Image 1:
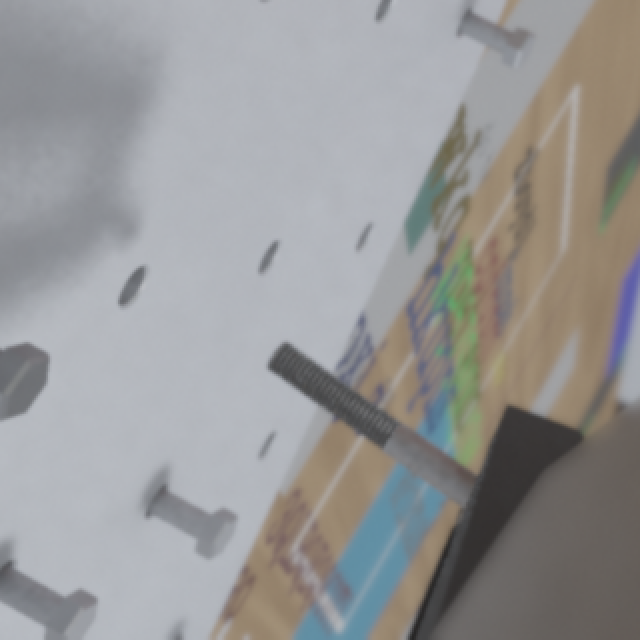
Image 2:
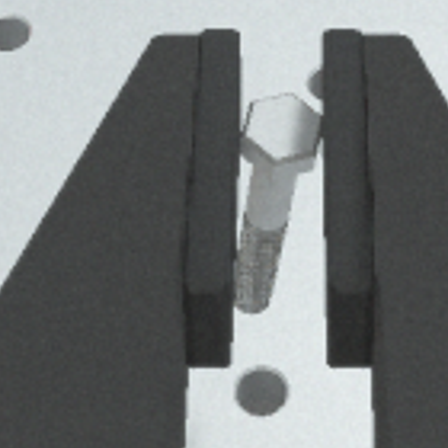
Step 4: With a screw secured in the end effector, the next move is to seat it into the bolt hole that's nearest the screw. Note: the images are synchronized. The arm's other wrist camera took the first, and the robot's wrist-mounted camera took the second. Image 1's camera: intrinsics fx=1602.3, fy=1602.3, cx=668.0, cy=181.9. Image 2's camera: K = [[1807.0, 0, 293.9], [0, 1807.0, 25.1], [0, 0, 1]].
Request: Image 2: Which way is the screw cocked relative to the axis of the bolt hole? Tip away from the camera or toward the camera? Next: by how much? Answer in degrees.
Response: 4° away
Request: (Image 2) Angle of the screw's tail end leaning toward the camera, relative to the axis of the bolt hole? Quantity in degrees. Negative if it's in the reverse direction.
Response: 4
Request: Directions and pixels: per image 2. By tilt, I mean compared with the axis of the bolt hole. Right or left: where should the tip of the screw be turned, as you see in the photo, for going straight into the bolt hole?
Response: right
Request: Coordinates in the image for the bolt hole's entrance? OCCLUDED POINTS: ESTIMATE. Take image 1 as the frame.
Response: (134, 287)
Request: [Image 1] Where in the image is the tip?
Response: (277, 354)
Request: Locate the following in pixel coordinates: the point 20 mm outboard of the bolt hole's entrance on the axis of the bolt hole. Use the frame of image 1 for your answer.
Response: (335, 394)
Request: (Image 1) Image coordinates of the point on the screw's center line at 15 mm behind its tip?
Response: (419, 455)
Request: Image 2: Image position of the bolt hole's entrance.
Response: (261, 390)
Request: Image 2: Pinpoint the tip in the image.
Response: (250, 296)
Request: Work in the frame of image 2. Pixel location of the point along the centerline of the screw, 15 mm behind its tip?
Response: (271, 191)
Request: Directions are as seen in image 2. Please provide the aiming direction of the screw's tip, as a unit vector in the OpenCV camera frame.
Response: [-0.11, 0.57, 0.82]
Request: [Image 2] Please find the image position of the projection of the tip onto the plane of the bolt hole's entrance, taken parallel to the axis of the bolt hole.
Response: (254, 388)
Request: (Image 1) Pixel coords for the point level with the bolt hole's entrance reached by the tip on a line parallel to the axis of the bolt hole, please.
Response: (137, 280)
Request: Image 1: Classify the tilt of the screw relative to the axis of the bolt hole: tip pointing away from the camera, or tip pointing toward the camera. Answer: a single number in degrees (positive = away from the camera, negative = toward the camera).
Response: 0
